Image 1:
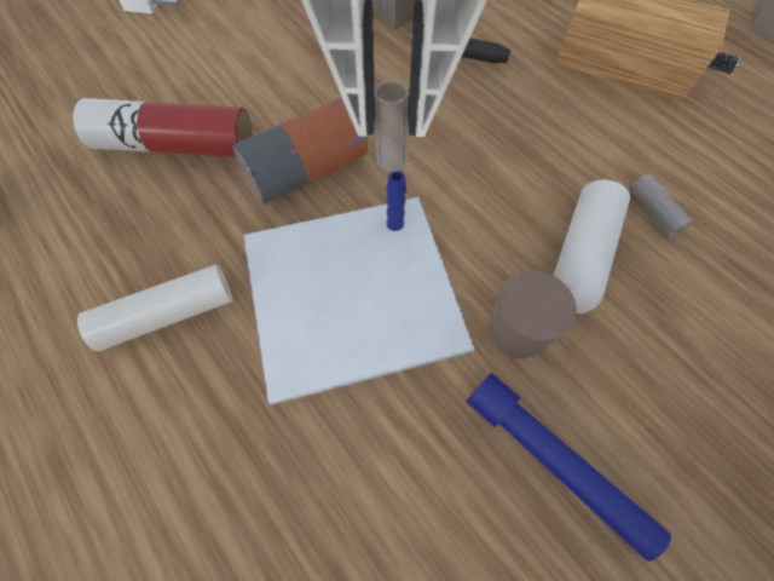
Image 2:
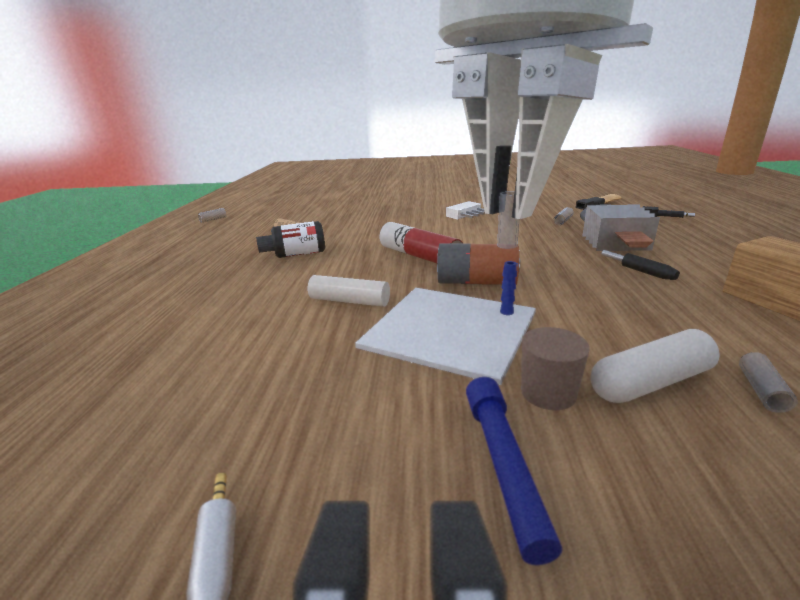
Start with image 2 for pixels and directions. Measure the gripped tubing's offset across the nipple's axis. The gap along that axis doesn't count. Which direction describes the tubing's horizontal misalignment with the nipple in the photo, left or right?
Left
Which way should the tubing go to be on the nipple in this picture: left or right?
right
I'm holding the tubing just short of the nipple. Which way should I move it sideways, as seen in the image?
Right.
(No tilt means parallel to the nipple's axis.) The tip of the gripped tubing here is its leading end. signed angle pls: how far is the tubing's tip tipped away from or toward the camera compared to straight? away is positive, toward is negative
-2.6°
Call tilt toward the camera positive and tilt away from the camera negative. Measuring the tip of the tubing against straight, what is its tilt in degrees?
+2.6°
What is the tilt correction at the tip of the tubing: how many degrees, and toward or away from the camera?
2.6° away from the camera
